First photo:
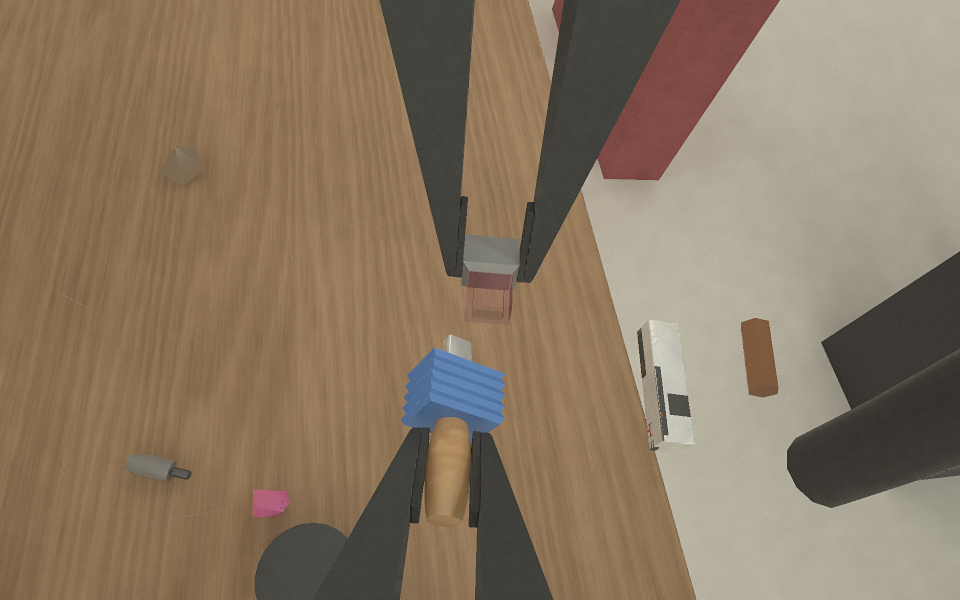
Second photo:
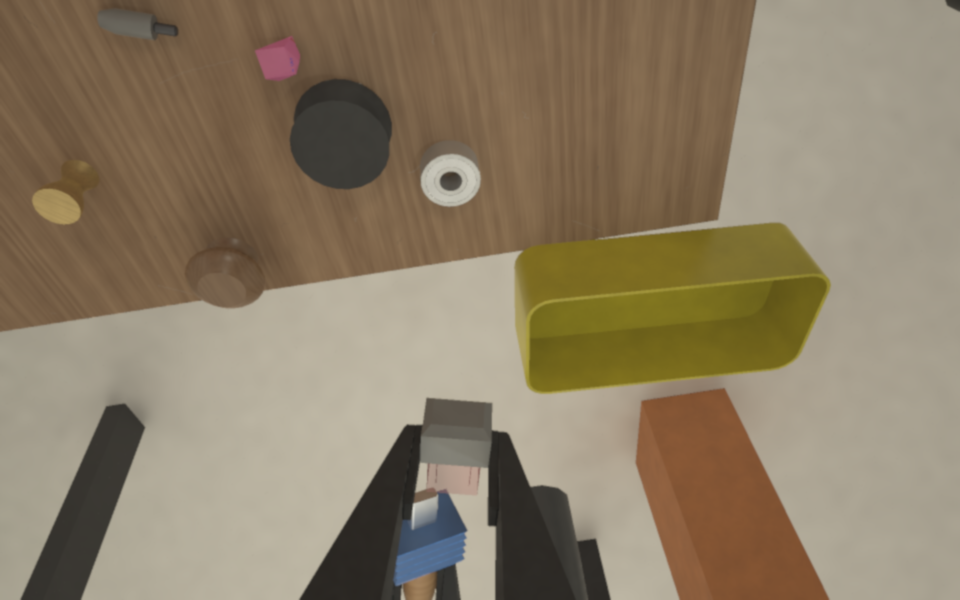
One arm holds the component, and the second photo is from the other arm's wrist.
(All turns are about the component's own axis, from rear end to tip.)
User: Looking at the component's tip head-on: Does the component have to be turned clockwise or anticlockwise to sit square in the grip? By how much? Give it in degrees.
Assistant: Clockwise, 27 degrees
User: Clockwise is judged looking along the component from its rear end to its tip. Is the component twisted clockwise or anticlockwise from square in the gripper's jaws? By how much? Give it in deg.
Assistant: Clockwise, 27 degrees
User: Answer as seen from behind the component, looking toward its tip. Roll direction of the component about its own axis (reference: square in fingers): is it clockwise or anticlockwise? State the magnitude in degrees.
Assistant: Clockwise, 27 degrees
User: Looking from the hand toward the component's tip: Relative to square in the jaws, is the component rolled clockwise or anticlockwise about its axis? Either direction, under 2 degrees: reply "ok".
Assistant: Clockwise
